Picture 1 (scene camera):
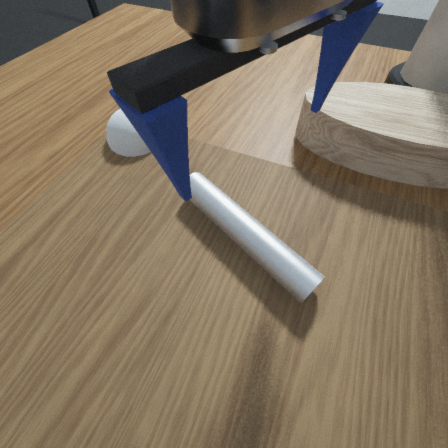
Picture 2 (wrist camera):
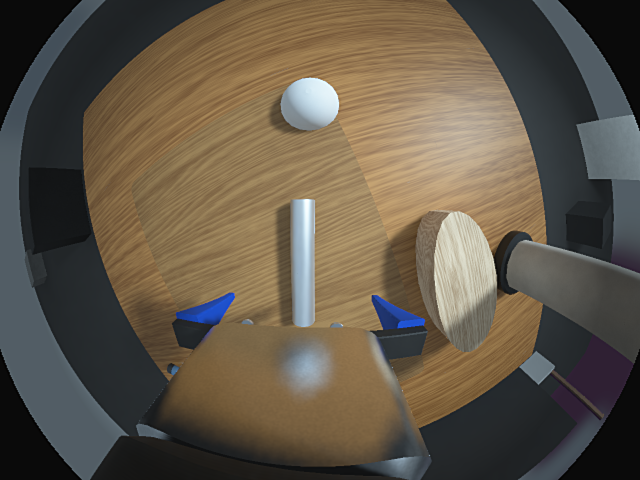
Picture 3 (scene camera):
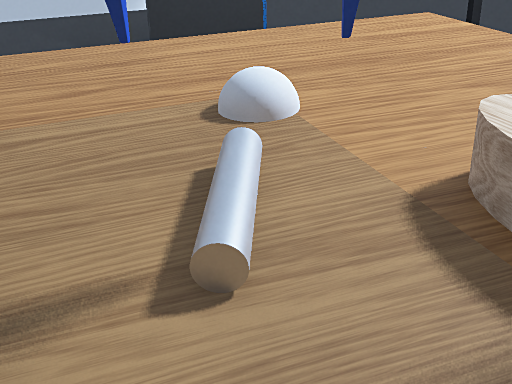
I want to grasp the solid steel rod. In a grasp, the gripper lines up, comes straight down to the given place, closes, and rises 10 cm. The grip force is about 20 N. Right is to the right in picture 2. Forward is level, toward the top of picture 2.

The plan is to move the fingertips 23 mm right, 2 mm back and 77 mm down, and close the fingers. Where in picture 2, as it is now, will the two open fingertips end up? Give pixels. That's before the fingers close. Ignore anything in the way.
(285, 266) and (374, 266)

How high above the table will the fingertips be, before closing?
7 mm

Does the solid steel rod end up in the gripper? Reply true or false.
true
